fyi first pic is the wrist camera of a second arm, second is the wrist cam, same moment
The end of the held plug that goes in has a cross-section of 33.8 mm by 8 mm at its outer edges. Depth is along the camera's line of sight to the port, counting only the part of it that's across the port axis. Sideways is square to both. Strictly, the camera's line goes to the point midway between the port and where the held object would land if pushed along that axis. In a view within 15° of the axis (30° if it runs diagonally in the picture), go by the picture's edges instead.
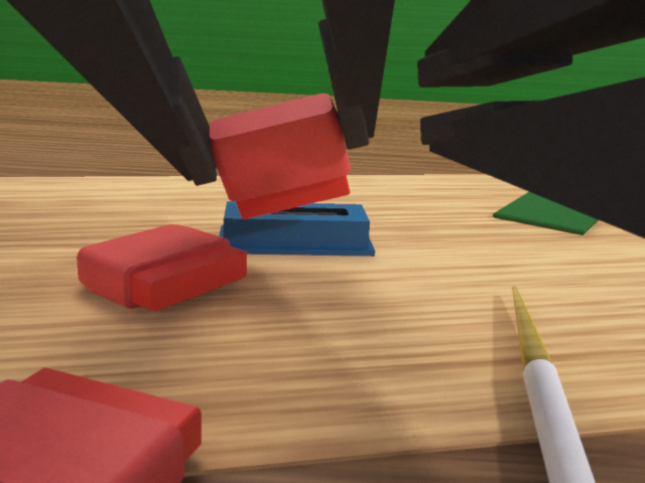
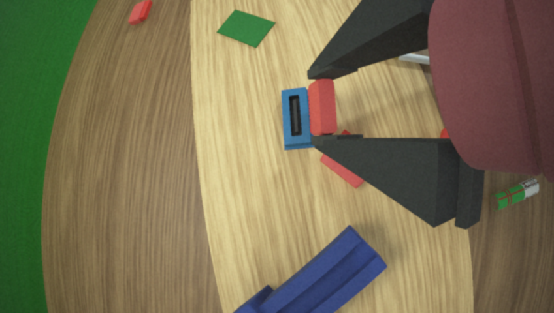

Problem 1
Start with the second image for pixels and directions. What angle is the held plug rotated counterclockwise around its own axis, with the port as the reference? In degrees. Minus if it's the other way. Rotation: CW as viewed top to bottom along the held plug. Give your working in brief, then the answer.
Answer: Across its bottom, its midline runs from [312, 88] to [315, 132]
Matched to the port, that would run from [312, 88] to [315, 132]
So it's rolled about 0°
Answer: 0

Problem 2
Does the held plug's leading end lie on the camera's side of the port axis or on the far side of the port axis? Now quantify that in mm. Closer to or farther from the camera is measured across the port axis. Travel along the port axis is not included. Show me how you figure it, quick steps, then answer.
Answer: The second image: bottom at [314, 110], port at [295, 114]
The first image: bottom at [295, 199], port at [296, 210]
Let g be the gap along the axis, d the offset away from the second image's camera, and s the offset to the right in the second image
s ≈ 14.7 mm
In the second image it looks -3.8 mm out along the axis: 0.38 g + 0.92 d - 0.09 s = -3.8
In the first image it looks 3.4 mm out along the axis: 0.96 g + 0.1 d - 0.26 s = 3.4
Solving: g = 8.2 mm, d = -6.1 mm
Answer: 6.1 mm to the camera's side

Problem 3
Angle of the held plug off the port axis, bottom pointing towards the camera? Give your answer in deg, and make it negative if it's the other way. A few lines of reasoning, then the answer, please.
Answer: Bottom at [314, 110]
30 mm back along its center line: [327, 105]
If it were straight, that would be at [308, 93]
The difference has a component of 16.3 px towards the camera
At about 1.45 px/mm, that's 16.3 / 1.45 = 11.2 mm
Its top leans asin(11.2 / 30) = 22° that way, so its bottom points away from the camera
Answer: -22

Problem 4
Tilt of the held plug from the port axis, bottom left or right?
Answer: left

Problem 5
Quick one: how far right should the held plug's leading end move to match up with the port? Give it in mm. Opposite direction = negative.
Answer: -14.7

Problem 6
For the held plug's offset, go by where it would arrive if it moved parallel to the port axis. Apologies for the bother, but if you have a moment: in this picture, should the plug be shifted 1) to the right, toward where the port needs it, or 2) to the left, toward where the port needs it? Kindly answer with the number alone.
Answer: 2

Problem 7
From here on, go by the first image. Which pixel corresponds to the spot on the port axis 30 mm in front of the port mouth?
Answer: [299, 119]

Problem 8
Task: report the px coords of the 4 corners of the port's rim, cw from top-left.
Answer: [243, 206], [346, 208], [349, 215], [243, 213]

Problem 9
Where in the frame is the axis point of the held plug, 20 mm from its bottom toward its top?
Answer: [279, 146]

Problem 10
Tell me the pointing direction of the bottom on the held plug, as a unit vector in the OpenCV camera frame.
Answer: [0.20, 0.73, 0.65]

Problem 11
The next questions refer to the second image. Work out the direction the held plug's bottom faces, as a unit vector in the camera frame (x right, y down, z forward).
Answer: [-0.14, -0.08, 0.99]

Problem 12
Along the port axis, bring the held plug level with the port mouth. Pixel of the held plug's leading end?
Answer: [315, 114]

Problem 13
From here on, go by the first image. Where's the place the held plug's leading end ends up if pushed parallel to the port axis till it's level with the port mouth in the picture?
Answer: [294, 225]

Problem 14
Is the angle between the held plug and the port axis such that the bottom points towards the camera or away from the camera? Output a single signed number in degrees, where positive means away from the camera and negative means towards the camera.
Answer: 23

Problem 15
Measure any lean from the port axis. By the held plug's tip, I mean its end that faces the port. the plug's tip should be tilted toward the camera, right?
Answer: yes
